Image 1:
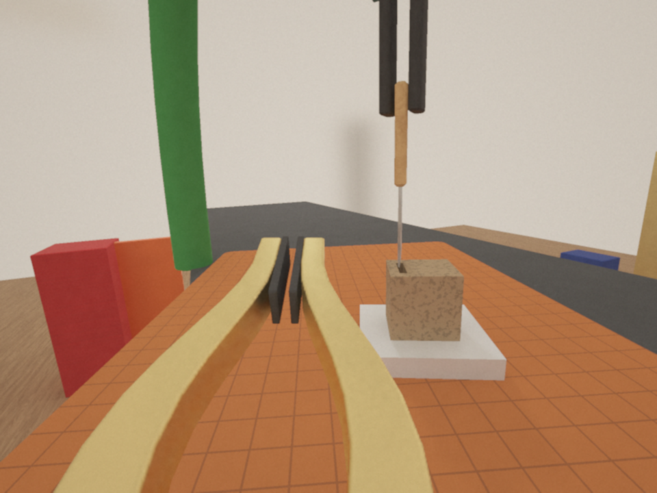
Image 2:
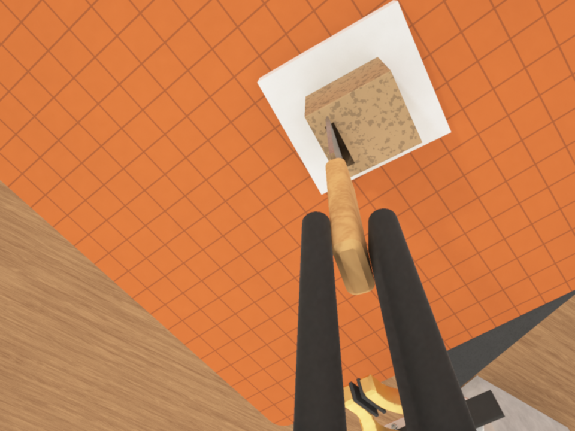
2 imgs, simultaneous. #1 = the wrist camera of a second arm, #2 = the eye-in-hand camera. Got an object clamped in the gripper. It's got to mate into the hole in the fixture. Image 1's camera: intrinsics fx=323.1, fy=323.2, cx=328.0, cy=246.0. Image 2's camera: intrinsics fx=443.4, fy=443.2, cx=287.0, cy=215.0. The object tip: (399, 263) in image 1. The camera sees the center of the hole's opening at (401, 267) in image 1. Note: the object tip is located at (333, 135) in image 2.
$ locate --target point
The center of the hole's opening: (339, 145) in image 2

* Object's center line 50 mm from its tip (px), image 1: (400, 201)
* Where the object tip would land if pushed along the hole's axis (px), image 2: (333, 135)

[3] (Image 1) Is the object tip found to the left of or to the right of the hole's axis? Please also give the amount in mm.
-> Left, 1 mm

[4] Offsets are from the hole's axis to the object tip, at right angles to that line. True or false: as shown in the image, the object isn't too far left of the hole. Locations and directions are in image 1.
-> False
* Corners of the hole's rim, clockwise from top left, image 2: (324, 126), (333, 122), (354, 163), (346, 167)

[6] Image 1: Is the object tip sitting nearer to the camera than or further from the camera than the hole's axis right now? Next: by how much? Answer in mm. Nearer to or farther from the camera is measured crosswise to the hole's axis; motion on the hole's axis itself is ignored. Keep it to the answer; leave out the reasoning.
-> Further, 7 mm

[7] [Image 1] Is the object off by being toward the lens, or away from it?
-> Away from the lens, 7 mm.

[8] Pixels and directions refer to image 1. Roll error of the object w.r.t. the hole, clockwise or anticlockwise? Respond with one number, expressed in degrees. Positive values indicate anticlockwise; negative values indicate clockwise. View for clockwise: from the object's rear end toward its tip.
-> -9

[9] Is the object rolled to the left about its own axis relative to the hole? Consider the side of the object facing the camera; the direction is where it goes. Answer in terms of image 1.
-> Yes
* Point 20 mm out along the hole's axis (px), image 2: (342, 157)
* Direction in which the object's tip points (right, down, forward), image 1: [0.04, 0.97, 0.23]

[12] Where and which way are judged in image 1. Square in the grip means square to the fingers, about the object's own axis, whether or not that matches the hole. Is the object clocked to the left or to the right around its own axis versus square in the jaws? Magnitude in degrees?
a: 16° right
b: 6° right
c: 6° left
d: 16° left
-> a
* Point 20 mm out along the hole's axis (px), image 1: (401, 243)

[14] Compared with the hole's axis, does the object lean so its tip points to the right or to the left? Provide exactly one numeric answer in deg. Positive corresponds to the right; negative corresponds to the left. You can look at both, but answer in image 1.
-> 0
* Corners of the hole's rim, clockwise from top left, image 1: (395, 262), (402, 262), (407, 273), (399, 273)
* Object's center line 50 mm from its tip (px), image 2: (338, 168)

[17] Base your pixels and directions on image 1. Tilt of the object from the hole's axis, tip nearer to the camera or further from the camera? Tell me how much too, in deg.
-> 0°
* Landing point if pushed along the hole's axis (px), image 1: (399, 265)
